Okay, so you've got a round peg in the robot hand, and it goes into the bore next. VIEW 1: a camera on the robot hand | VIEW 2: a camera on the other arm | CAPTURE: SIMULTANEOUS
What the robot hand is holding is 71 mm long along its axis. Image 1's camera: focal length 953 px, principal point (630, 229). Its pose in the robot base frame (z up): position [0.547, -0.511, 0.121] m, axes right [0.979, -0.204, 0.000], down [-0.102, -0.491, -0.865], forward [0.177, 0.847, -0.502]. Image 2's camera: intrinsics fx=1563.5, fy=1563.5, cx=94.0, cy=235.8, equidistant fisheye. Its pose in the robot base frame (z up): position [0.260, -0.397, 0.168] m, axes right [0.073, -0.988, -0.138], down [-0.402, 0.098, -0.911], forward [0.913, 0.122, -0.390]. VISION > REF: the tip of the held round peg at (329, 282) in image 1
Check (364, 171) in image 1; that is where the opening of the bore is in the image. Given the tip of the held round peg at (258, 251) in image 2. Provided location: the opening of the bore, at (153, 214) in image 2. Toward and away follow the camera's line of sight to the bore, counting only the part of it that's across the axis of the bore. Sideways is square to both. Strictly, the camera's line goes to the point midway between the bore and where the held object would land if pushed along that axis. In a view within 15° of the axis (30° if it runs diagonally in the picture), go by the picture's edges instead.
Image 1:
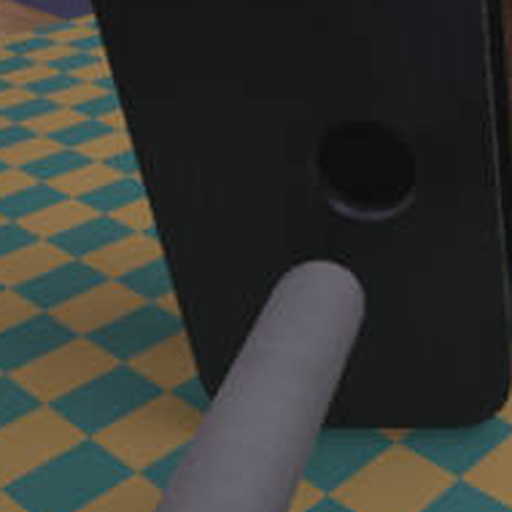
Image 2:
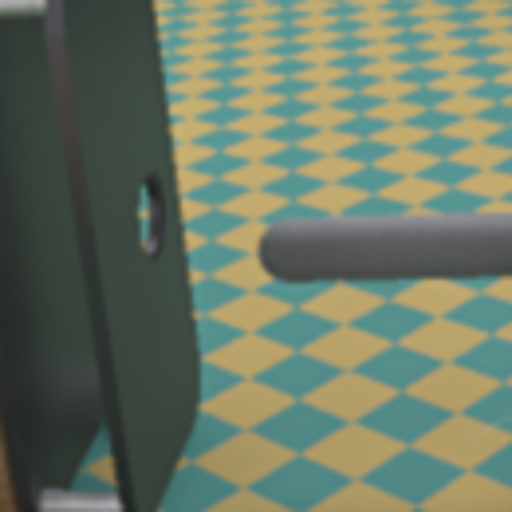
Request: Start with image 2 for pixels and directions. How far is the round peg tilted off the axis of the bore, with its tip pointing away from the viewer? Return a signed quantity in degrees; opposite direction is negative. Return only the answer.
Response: -1
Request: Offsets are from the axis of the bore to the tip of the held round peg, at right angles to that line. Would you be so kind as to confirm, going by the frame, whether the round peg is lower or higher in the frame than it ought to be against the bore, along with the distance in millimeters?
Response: Lower, 7 mm
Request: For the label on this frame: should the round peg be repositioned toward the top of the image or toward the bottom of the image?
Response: Top
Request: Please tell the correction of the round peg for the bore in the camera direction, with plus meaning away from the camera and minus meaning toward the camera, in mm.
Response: -2 mm
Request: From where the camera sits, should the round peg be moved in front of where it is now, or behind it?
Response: in front
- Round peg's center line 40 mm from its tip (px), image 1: (233, 489)
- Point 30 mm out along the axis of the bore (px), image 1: (308, 276)
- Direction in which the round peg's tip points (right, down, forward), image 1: [-0.02, -0.50, 0.87]
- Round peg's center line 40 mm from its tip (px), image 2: (471, 245)
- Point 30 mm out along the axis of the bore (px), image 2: (308, 212)
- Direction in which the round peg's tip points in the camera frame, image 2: [-0.96, 0.03, 0.29]
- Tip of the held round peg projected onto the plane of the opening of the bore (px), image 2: (156, 252)
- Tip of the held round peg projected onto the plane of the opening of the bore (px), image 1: (363, 213)
